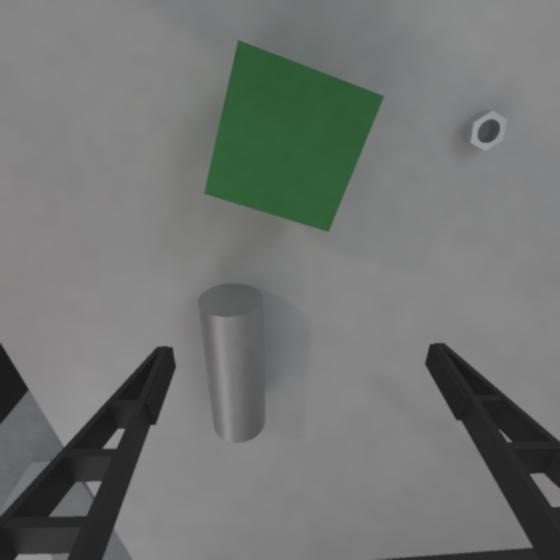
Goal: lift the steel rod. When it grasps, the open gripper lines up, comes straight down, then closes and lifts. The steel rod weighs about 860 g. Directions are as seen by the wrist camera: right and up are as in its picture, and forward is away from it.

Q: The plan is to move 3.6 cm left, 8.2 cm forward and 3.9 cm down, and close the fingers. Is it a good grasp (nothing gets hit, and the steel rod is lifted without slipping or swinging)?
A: No.

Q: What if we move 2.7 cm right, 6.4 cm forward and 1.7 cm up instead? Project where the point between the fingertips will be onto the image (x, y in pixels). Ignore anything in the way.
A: (342, 298)

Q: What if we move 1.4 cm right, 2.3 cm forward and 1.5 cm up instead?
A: (330, 308)
